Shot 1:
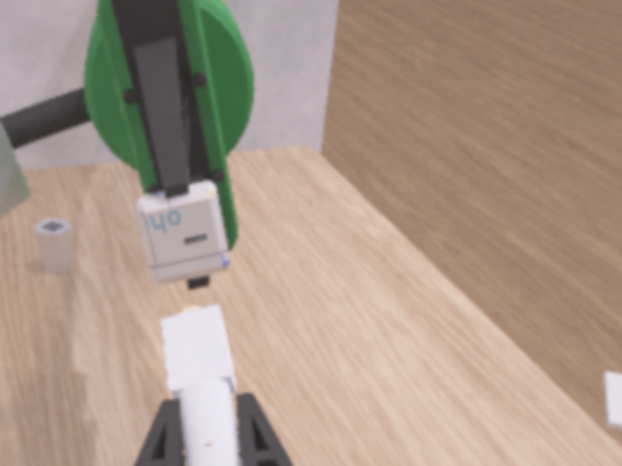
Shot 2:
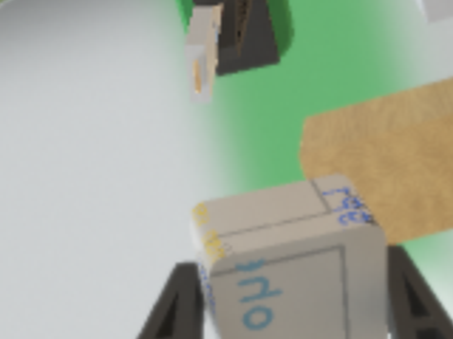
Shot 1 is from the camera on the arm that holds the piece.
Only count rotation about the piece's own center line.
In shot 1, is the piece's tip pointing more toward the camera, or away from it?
Away
